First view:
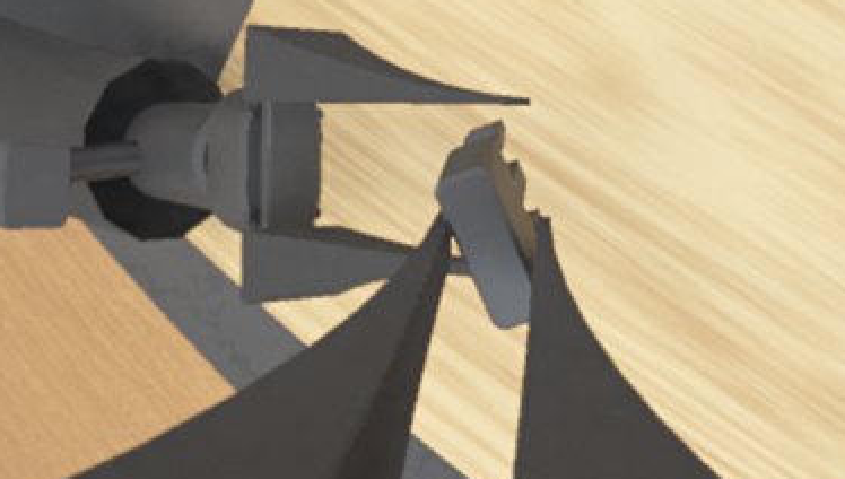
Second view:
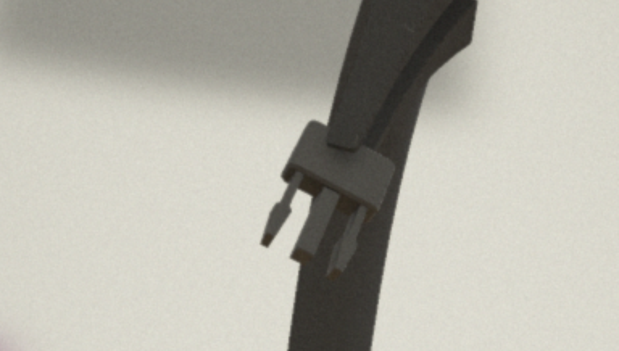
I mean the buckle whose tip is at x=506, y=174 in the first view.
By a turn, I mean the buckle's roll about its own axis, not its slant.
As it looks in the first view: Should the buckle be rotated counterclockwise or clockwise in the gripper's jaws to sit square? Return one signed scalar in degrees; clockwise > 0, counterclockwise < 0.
24

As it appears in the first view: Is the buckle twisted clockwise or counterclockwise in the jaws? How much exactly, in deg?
24° counterclockwise

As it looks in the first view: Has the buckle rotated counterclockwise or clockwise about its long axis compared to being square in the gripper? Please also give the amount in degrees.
24° counterclockwise

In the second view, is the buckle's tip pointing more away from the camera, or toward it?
toward

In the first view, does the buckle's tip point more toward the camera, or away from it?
away
